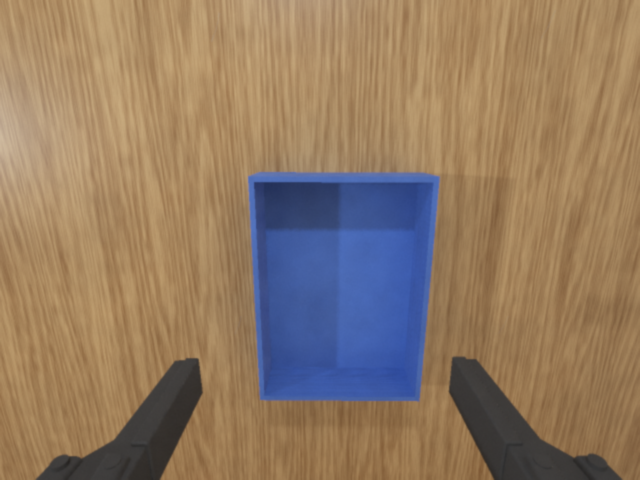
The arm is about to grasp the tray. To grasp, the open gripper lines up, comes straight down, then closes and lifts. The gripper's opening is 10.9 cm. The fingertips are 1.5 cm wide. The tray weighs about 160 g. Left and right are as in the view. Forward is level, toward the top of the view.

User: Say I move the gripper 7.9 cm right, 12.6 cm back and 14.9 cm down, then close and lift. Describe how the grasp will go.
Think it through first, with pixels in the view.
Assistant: Open fingertips: (349, 388) and (464, 388)
Their height above the table: 0.6 cm
Way in: clear.
Between the pads: nothing. They close 1.0 cm to the side of it.
Answer: The fingers miss it, and close on air.

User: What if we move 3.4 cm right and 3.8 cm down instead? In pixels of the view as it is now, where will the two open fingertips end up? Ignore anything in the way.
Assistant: (286, 330) and (486, 329)

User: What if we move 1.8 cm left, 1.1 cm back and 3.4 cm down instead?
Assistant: (192, 353) and (392, 352)

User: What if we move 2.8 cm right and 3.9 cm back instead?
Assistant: (268, 448) and (502, 447)
